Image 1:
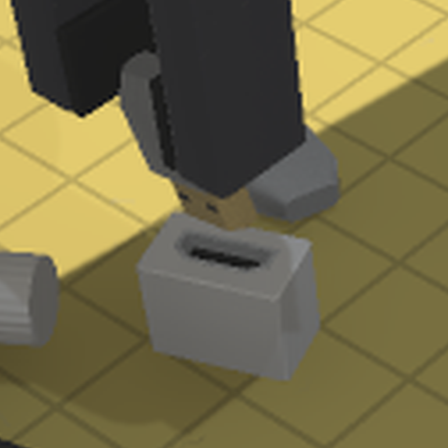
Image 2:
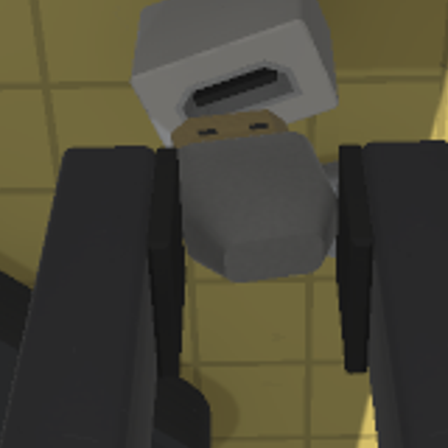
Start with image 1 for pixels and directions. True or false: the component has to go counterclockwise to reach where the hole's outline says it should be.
True.
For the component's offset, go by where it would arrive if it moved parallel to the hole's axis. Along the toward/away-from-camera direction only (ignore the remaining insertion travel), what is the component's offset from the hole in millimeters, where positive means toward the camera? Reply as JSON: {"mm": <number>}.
{"mm": 1.1}
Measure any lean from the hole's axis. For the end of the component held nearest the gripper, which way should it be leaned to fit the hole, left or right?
right
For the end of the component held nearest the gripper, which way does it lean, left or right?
left
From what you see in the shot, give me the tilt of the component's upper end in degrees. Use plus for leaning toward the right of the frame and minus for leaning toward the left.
-12°
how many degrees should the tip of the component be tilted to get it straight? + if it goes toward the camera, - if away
-4°
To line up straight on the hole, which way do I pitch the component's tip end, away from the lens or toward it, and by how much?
Away from the lens, 4°
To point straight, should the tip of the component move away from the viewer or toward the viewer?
away
